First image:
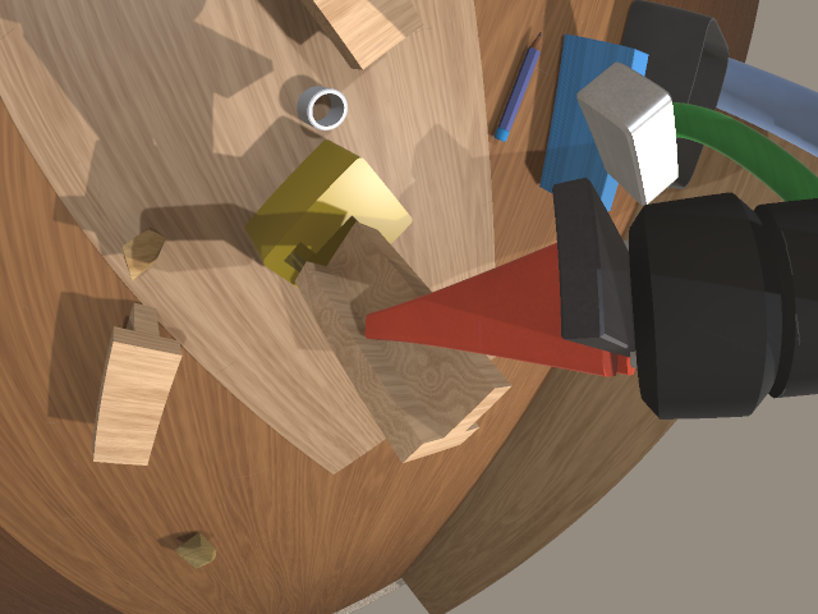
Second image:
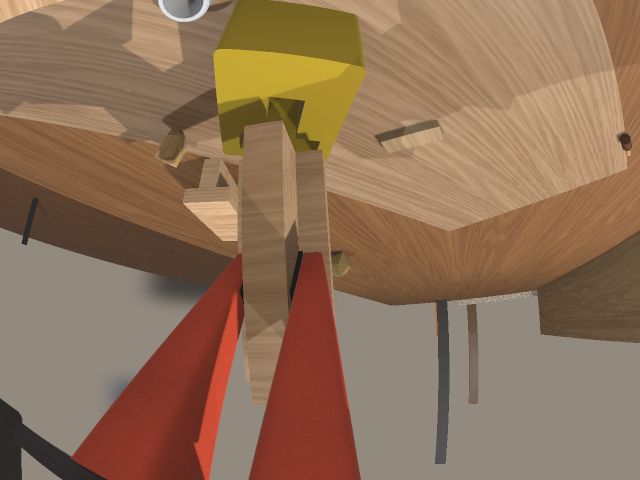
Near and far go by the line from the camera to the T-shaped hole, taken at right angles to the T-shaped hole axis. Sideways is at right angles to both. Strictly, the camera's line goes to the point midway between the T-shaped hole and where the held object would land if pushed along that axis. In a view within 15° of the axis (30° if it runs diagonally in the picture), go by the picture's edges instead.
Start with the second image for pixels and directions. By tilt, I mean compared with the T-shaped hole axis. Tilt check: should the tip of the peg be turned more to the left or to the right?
right
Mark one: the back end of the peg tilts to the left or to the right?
right
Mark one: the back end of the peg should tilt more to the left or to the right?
left
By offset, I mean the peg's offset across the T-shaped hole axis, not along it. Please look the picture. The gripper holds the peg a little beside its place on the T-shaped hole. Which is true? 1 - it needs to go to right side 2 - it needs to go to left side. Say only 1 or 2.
1
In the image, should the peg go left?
No
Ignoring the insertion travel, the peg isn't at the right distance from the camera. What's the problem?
It's too close to the camera.
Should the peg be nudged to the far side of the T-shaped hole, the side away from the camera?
Yes
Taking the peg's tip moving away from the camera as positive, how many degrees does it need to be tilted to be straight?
6.3°
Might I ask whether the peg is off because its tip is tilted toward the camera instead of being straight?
Yes
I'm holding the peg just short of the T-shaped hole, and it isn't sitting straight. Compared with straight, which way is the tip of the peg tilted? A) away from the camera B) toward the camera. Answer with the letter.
B
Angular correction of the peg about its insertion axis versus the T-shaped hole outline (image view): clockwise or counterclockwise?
clockwise
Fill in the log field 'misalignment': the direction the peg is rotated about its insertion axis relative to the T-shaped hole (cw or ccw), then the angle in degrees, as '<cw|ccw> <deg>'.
ccw 18.2
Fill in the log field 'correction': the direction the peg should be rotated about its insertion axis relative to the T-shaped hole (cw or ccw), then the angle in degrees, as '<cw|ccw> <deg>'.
cw 18.2
